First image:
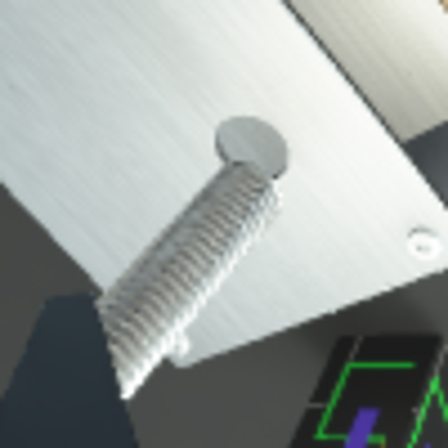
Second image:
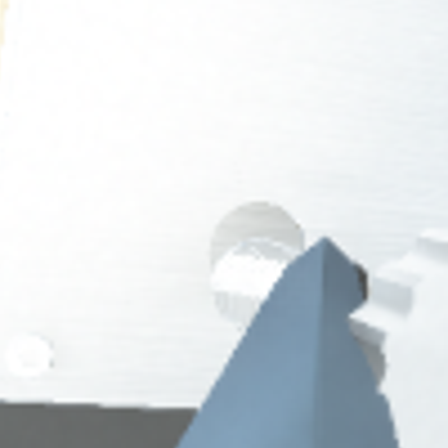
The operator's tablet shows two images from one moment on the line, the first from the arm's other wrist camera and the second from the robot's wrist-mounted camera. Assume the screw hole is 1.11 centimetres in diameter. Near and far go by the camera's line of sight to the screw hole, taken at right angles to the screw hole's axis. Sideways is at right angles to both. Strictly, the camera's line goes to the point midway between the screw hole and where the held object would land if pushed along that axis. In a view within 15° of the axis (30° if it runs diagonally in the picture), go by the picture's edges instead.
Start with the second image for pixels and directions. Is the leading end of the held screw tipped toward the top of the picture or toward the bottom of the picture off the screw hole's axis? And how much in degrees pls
Down, 2°

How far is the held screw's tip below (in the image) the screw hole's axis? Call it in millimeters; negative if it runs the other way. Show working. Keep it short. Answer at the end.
Leading end at [254, 284], screw hole at [258, 250]
Gap along the axis ≈ 8.9 mm
Pushed straight in, it lands at [238, 269]
Its miss has a component of 18.4 px toward the bottom of the picture
Scale that way ≈ 8.78 px/mm
Offset = 18.4 / 8.78 = 2.1 mm
Answer: 2.1

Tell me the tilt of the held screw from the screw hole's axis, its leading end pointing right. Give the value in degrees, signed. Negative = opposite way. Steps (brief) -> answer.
Leading end at [254, 284]
30 mm back along its center line: [366, 330]
If it were straight, that would be at [329, 348]
The difference has a component of 37.2 px right
At about 11.35 px/mm, that's 37.2 / 11.35 = 3.3 mm
Its back end leans asin(3.3 / 30) = 6° that way, so its leading end points left
Answer: -6

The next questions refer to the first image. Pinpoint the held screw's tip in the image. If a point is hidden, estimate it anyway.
[249, 191]

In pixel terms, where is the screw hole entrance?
[251, 149]

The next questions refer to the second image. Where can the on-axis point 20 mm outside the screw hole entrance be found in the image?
[301, 282]

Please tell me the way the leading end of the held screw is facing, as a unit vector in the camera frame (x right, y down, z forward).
[-0.42, -0.03, 0.91]

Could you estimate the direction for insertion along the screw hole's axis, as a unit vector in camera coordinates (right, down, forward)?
[-0.32, -0.07, 0.95]

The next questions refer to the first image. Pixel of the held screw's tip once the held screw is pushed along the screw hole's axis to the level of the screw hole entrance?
[272, 153]

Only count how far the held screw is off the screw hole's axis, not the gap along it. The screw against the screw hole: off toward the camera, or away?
toward the camera

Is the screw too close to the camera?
Yes.
